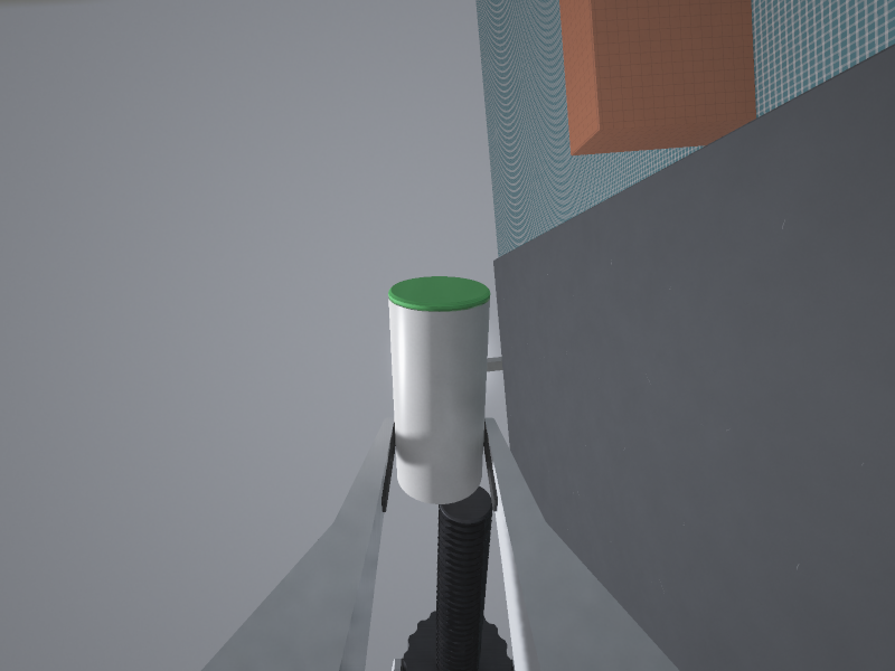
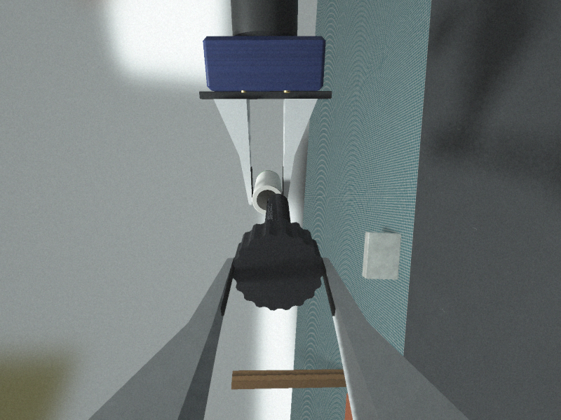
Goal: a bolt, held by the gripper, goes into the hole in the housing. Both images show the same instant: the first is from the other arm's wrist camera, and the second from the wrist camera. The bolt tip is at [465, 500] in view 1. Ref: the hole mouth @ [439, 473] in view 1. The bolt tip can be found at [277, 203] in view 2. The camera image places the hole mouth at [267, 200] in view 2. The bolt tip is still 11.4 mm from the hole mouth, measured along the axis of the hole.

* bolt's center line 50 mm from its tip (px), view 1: [460, 595]
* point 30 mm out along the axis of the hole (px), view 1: [439, 536]
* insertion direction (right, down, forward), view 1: [0.00, -0.93, -0.37]
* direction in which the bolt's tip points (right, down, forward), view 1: [0.02, -0.93, -0.38]
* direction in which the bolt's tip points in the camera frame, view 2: [0.00, -0.35, 0.94]
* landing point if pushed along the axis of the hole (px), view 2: [277, 199]
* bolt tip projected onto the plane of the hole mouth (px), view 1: [466, 474]
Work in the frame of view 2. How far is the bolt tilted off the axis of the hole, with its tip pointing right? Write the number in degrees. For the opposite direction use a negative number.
+1
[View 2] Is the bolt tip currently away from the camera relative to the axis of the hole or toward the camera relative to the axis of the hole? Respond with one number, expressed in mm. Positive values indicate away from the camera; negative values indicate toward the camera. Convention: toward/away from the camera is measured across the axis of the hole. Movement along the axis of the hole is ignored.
-0.8
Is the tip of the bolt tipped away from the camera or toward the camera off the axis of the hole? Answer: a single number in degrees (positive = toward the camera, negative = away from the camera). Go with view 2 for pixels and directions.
0
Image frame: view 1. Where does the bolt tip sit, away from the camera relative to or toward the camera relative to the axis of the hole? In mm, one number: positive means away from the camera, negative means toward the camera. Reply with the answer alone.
-0.4
